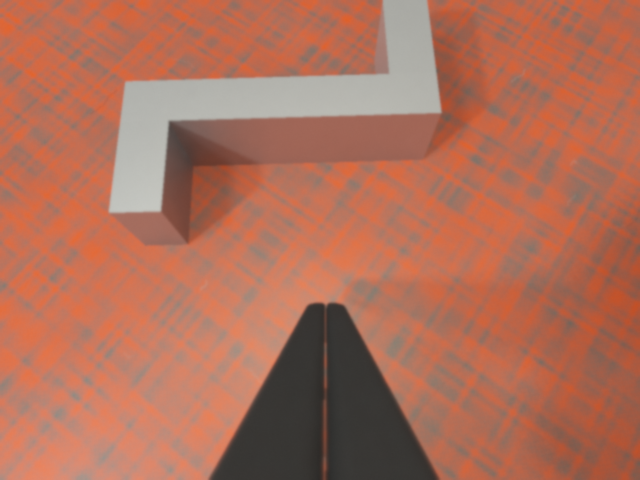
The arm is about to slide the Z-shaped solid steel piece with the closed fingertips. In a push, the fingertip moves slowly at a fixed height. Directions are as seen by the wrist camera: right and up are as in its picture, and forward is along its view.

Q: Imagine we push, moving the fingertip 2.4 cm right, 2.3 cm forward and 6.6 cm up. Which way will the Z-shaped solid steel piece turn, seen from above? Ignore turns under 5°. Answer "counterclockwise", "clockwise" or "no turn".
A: counterclockwise

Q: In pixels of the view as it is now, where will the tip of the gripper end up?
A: (395, 102)

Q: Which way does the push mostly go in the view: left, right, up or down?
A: up

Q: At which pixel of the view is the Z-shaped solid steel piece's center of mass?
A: (284, 123)

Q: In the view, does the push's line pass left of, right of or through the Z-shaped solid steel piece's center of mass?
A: Right of it

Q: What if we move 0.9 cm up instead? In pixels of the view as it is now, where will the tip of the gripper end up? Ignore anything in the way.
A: (325, 277)
